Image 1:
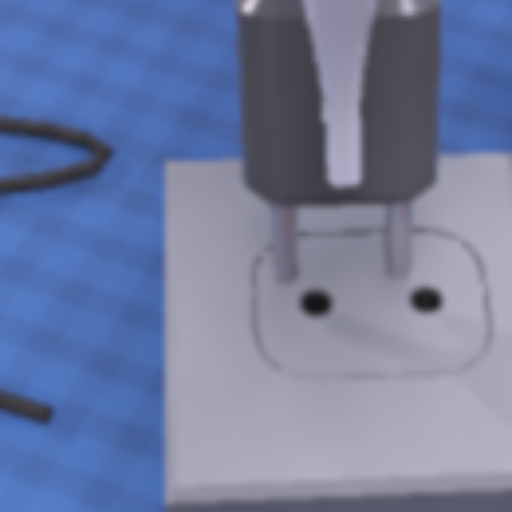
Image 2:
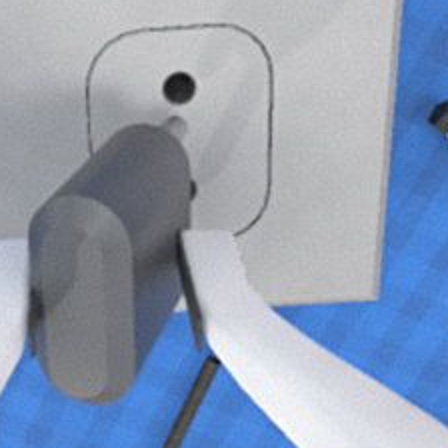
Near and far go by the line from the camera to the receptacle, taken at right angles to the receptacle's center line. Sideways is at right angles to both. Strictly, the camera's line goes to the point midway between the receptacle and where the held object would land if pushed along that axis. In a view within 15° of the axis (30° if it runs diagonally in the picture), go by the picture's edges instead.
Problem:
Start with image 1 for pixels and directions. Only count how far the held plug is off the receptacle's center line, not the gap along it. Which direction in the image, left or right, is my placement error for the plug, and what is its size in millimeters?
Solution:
Left, 5.3 mm
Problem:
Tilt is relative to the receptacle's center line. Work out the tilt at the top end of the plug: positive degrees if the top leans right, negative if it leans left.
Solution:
-3°
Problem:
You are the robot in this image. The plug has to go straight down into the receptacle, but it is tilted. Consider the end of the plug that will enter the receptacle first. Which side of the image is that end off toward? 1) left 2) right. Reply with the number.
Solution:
2
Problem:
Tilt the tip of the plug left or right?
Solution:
Left
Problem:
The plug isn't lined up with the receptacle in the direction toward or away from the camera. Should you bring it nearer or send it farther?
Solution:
Nearer
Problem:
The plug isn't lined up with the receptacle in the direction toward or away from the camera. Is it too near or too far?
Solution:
Too far
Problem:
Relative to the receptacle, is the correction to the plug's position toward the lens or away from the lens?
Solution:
Toward the lens
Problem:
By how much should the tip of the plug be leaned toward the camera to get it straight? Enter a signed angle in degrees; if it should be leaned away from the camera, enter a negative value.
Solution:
-21°
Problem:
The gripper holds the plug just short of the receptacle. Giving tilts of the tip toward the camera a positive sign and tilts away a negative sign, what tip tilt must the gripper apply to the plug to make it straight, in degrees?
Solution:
-21°
